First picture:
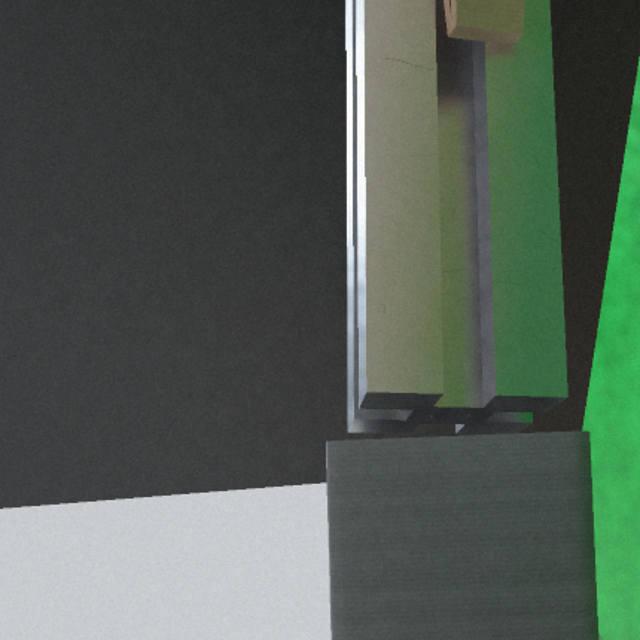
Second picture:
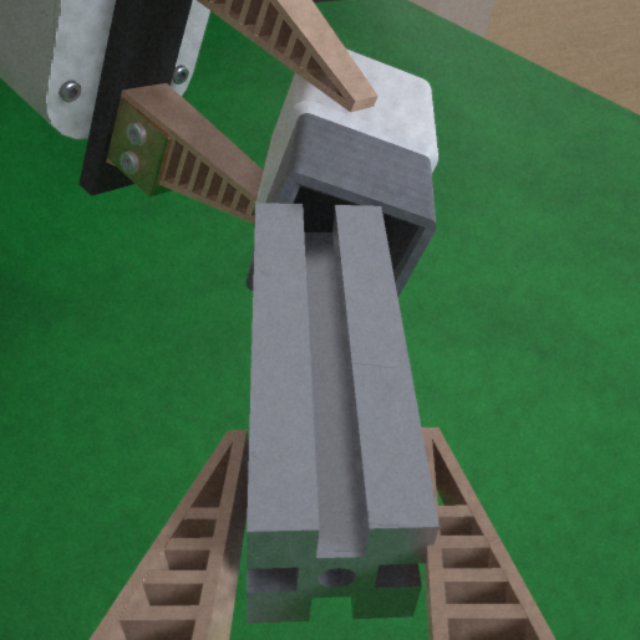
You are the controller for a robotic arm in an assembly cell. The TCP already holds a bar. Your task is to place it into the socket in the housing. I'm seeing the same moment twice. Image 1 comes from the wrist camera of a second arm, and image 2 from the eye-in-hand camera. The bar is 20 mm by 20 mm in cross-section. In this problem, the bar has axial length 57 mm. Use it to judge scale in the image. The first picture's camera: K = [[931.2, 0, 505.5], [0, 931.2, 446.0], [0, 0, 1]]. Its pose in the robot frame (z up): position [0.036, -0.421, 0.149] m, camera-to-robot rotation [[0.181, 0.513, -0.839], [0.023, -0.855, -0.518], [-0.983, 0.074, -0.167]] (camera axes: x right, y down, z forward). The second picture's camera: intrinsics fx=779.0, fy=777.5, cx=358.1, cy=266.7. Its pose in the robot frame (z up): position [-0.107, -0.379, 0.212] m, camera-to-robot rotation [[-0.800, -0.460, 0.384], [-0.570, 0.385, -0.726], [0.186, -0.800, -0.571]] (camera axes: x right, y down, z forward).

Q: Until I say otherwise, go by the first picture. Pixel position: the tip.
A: (450, 416)

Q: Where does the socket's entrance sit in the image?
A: (465, 443)

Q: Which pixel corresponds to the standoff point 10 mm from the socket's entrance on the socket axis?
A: (462, 354)

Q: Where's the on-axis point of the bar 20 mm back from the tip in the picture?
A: (446, 239)

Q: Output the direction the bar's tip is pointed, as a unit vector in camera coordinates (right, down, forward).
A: [0.03, 0.98, -0.17]

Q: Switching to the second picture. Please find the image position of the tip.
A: (315, 253)

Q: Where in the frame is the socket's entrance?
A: (338, 256)

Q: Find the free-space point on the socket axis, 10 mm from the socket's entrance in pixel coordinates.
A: (335, 293)

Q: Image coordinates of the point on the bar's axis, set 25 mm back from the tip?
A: (322, 363)

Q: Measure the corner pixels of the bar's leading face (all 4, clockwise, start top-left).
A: (255, 202), (381, 206), (368, 297), (254, 296)

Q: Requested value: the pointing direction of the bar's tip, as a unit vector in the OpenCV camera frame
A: [-0.08, -0.65, 0.76]

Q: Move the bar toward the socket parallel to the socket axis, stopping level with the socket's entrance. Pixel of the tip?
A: (316, 243)

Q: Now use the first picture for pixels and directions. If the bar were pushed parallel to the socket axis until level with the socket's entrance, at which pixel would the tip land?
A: (451, 441)

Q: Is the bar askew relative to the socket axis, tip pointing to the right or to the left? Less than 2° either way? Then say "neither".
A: neither

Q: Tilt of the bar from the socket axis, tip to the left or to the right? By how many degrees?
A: 1° left

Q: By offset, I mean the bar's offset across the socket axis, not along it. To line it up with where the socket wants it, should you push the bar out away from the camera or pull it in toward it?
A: Push out

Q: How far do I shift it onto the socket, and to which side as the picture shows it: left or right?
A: 1.5 mm to the right

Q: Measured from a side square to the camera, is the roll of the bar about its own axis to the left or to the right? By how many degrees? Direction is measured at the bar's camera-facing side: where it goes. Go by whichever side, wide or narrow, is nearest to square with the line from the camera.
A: 11° right

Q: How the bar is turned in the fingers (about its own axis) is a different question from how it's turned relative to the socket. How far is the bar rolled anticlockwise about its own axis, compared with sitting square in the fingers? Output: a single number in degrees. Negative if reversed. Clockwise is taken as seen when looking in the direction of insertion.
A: -7

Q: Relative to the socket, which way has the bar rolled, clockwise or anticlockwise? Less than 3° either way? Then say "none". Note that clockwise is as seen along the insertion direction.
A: Anticlockwise

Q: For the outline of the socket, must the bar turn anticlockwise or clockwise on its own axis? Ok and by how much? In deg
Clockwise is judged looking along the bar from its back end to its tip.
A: 16° clockwise

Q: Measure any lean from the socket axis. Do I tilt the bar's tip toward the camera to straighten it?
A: No.

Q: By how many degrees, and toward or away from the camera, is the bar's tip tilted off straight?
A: 7 degrees, toward the camera.
